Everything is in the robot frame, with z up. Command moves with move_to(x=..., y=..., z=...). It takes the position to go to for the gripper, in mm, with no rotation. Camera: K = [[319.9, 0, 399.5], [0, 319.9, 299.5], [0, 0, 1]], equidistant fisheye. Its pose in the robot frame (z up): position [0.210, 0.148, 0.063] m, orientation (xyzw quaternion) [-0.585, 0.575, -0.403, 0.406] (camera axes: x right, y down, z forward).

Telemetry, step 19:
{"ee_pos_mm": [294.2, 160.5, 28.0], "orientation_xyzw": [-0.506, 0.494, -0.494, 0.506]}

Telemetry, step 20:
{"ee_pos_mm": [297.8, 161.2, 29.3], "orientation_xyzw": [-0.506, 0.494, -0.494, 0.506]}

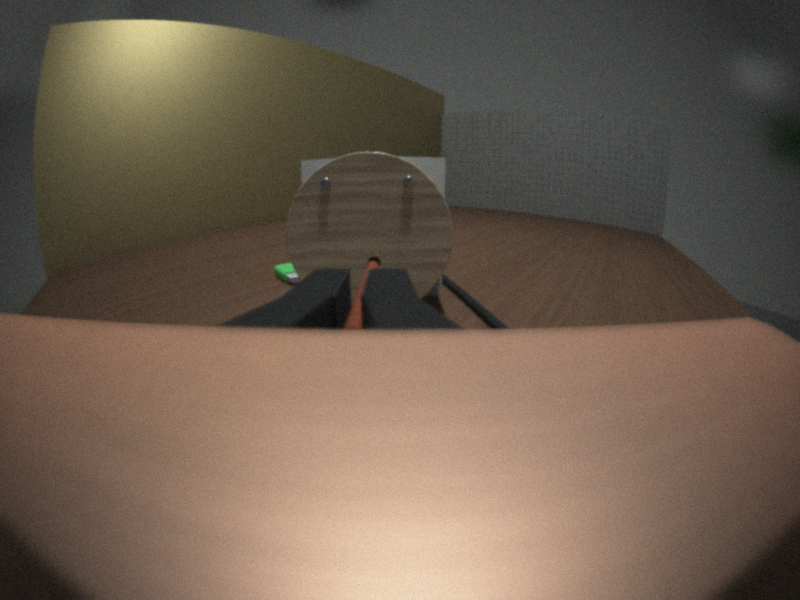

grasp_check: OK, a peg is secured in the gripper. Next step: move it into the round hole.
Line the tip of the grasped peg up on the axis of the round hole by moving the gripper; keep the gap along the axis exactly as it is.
move_to(x=297.8, y=161.1, z=29.3)
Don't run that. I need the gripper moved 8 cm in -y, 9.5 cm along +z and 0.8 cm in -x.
move_to(x=289.8, y=81.2, z=124.3)
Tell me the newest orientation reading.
[-0.506, 0.494, -0.494, 0.506]
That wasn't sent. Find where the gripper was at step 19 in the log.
[294.2, 160.5, 28.0]
